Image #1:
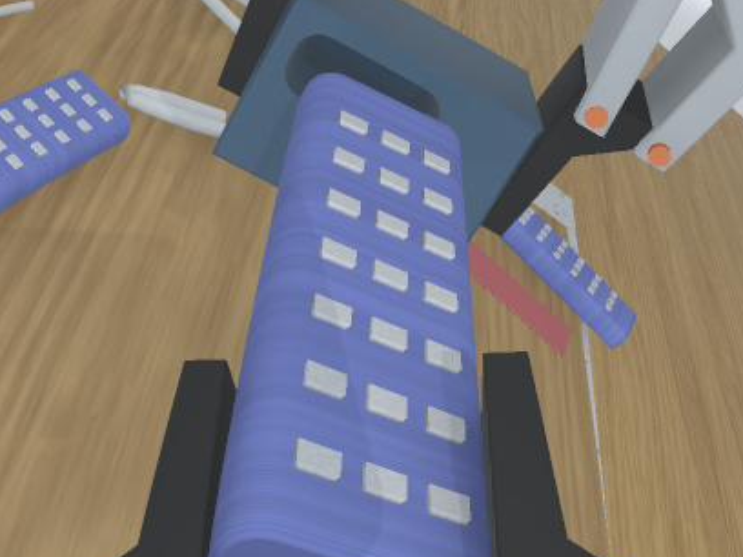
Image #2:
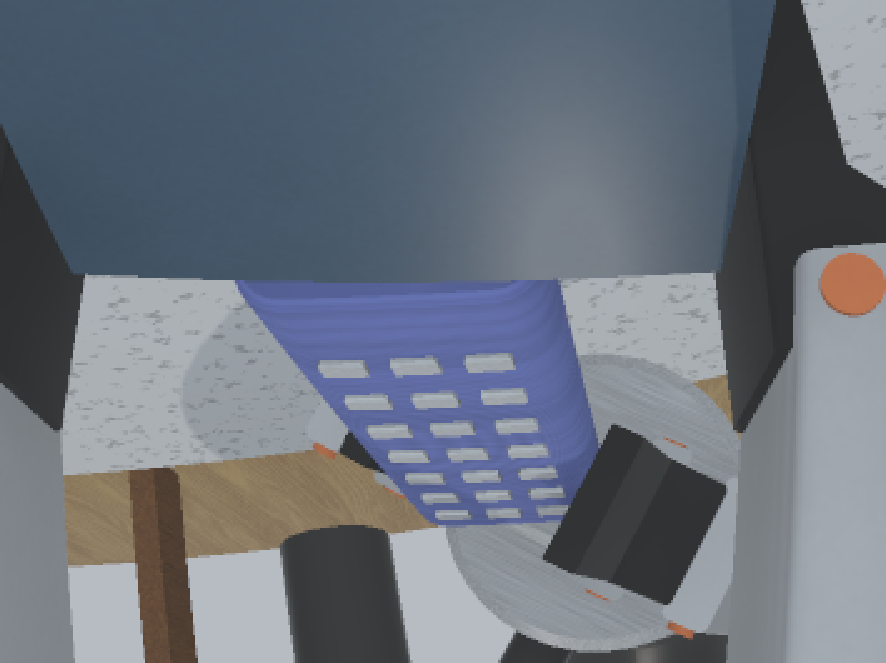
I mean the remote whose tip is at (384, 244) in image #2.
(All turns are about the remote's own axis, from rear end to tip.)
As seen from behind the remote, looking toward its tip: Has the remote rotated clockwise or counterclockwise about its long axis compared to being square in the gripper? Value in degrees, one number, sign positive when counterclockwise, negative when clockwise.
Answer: -31
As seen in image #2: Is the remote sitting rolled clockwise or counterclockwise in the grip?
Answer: counterclockwise
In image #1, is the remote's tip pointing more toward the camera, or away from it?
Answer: away
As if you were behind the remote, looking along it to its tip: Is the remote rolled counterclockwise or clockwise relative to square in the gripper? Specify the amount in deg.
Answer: clockwise, 31°
